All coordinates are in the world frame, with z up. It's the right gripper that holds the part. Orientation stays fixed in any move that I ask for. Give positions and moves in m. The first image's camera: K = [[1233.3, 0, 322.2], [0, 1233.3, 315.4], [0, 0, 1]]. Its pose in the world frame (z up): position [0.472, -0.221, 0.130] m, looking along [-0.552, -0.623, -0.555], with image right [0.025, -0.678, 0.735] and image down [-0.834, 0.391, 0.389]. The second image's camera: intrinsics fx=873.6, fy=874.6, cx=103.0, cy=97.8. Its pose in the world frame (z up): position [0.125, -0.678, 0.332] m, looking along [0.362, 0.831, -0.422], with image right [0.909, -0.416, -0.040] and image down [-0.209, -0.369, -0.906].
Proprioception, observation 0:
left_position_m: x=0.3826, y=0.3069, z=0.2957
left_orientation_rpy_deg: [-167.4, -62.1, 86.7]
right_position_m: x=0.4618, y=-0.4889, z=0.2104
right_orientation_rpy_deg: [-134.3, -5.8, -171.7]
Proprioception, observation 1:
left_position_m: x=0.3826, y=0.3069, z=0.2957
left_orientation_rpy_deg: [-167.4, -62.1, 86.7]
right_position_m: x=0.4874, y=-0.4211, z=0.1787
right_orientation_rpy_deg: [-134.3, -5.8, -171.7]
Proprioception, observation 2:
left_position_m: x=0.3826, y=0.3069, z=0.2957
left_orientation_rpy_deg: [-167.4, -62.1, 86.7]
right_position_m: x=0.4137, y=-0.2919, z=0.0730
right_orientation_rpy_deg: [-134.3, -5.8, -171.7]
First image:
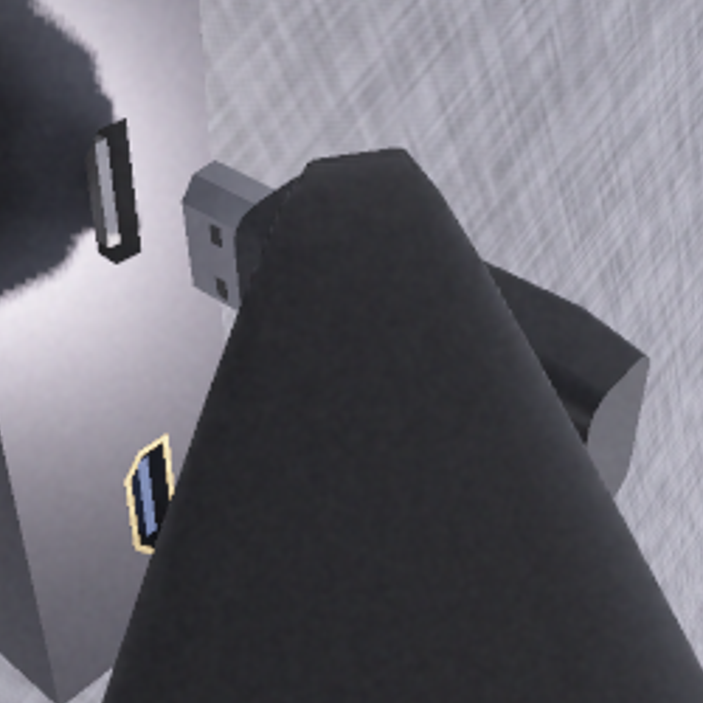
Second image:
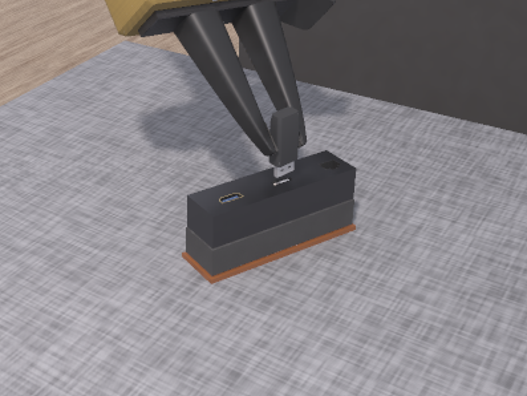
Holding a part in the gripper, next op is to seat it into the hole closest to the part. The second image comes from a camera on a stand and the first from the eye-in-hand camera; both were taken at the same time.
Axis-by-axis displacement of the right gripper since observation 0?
x=-0.0481, y=0.1970, z=-0.1374

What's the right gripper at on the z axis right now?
0.0730 m
